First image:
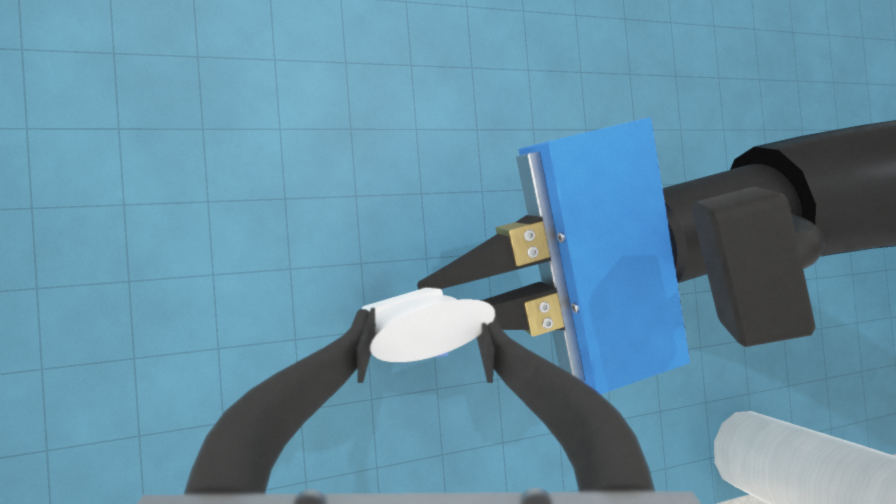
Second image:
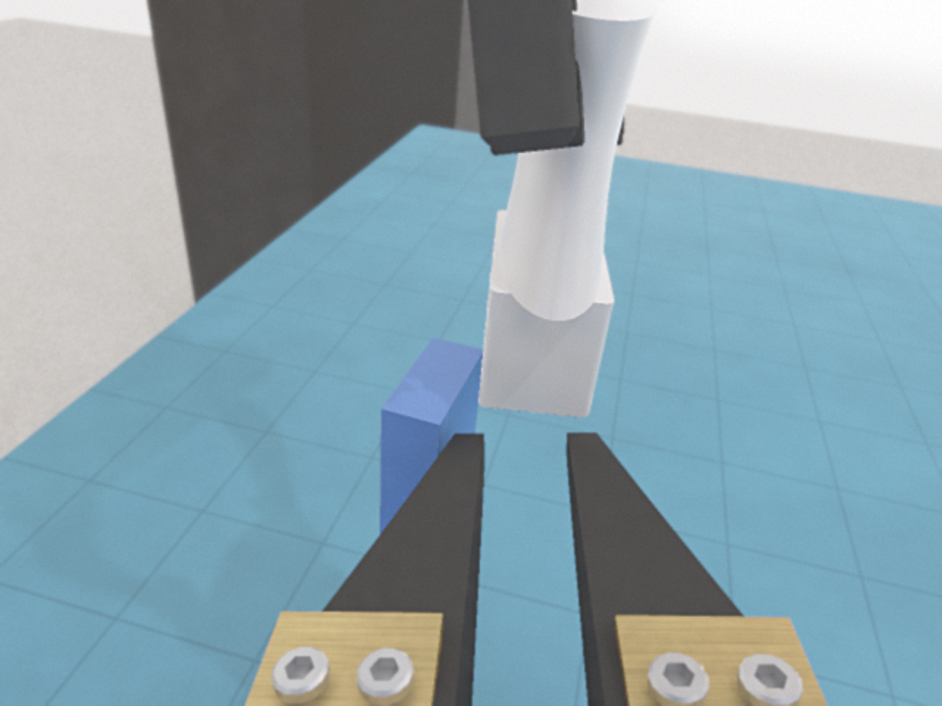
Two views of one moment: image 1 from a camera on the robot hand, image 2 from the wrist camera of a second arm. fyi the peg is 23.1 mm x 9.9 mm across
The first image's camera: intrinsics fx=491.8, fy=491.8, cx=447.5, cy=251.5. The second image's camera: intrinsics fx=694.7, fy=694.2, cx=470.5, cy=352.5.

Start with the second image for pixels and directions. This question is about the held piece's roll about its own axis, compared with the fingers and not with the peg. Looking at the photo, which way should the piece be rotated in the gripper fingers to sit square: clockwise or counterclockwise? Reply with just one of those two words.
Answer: clockwise
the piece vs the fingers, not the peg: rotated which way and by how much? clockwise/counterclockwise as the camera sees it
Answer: counterclockwise, 16.3°
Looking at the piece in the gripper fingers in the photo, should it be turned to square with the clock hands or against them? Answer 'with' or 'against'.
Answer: with
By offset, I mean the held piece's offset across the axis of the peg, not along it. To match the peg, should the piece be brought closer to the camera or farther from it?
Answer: Closer
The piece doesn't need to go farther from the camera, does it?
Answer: No, it doesn't.
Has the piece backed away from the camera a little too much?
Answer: Yes
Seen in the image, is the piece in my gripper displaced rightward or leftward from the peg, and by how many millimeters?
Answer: Rightward, 16.2 mm
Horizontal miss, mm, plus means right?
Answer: 16.2 mm
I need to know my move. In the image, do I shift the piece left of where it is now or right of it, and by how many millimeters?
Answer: Left of it, 16.2 mm
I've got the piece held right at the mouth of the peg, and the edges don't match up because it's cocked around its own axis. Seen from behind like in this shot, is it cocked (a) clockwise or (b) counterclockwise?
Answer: b
